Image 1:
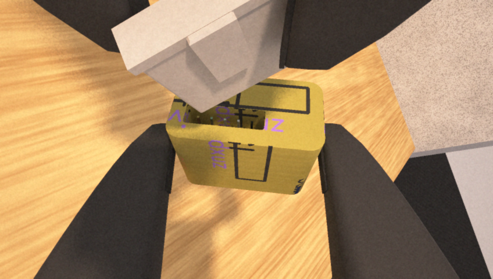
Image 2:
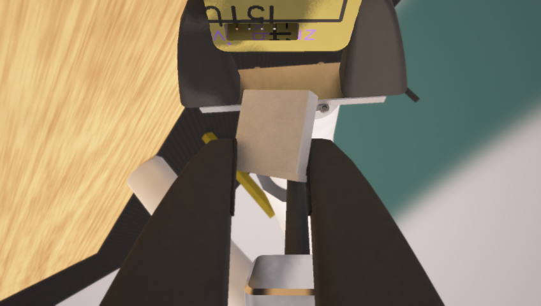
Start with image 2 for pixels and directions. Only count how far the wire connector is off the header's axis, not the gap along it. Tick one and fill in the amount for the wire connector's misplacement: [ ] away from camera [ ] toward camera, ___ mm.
Away from camera, 4 mm
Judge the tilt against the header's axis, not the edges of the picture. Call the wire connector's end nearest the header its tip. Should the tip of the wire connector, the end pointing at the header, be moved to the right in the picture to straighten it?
No
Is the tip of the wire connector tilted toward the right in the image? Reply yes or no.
yes
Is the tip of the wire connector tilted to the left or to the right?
The tip is tilted to the right.
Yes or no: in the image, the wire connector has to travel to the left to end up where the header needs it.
Yes
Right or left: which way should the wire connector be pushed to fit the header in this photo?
It should be pushed to the left.
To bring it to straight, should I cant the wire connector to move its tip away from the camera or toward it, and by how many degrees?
Tip away from the camera, 23°
